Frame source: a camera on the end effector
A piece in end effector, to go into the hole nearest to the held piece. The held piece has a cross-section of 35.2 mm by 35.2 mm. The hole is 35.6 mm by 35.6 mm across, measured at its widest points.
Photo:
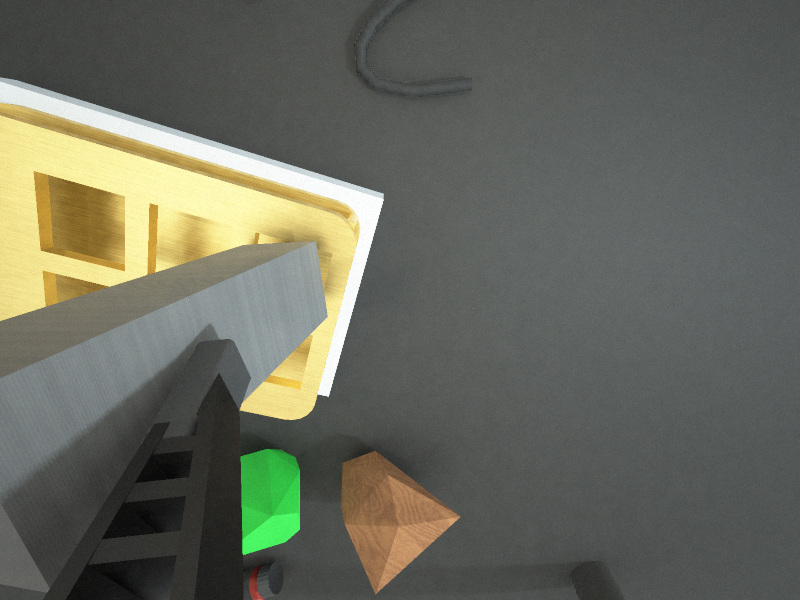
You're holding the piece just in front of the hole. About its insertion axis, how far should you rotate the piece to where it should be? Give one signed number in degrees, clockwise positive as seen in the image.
+22°
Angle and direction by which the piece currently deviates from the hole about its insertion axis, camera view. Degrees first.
22° counterclockwise
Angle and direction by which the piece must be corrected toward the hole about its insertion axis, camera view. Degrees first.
22° clockwise
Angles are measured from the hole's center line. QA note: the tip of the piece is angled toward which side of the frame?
Right
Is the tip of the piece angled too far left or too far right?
Too far right
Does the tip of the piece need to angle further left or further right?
Further left
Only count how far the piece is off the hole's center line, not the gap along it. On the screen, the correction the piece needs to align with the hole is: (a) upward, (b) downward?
(b) downward
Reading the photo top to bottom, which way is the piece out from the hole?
Toward the top
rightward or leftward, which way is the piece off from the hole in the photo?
rightward
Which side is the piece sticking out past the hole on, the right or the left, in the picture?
right
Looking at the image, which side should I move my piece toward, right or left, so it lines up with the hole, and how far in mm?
Left, 1.4 mm
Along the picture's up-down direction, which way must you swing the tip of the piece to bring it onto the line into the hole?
Upward
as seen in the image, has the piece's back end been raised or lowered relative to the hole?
it's been raised.
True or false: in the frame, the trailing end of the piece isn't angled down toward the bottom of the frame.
True
